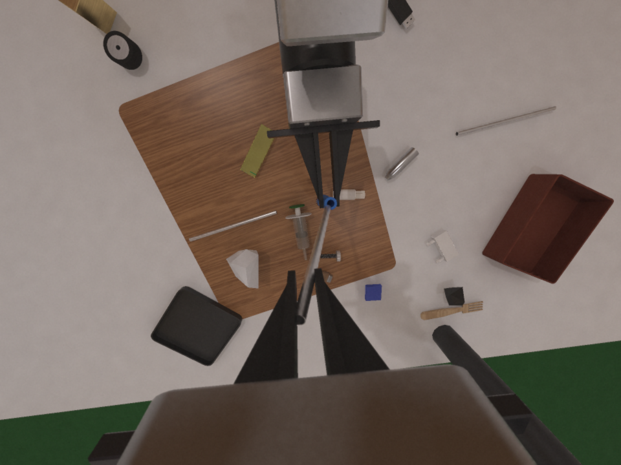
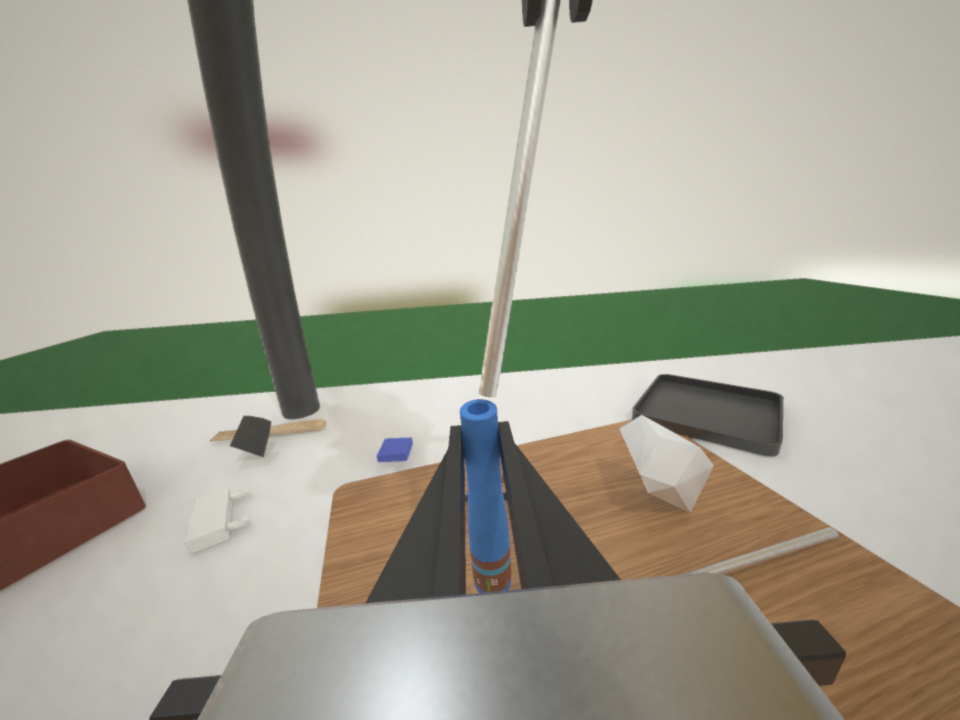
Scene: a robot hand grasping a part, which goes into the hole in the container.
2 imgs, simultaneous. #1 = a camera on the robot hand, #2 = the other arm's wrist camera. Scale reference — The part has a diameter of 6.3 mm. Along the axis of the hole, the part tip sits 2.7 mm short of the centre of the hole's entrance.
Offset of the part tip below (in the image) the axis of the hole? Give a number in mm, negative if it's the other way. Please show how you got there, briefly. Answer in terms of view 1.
Tip at (327, 207), hole at (330, 203)
Gap along the axis ≈ 2.7 mm
Pushed straight in, it lands at (327, 207)
Its miss has a component of 4.2 px down in the image
Scale that way ≈ 0.99 px/mm
Offset = 4.2 / 0.99 = 4.2 mm
Answer: 4.2
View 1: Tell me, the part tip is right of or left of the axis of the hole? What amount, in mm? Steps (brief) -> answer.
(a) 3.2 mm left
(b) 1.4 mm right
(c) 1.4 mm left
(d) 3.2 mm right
Tip at (327, 207), hole at (330, 203)
Gap along the axis ≈ 2.7 mm
Pushed straight in, it lands at (327, 207)
Its miss has a component of 3.1 px left
Scale that way ≈ 0.98 px/mm
Offset = 3.1 / 0.98 = 3.2 mm
Answer: a
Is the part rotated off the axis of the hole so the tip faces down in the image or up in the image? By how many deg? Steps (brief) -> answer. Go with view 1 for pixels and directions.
Tip at (327, 207)
50 mm back along its center line: (322, 228)
If it were straight, that would be at (335, 211)
The difference has a component of 17.7 px down in the image
At about 1.23 px/mm, that's 17.7 / 1.23 = 14.4 mm
Its rear end leans asin(14.4 / 50) = 17° that way, so its tip points up in the image
Answer: 17° up
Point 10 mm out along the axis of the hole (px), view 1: (332, 203)
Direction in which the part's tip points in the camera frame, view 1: [0.16, -0.45, 0.88]
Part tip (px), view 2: (487, 394)
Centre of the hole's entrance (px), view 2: (478, 408)
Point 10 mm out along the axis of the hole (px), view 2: (476, 383)
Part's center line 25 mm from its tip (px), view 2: (498, 323)
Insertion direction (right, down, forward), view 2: [0.07, 0.90, 0.44]
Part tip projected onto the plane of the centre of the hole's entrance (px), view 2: (487, 401)
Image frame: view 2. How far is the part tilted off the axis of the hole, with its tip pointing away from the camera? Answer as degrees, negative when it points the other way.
-16
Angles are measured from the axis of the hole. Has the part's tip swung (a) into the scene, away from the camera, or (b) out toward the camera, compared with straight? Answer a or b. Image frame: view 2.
b
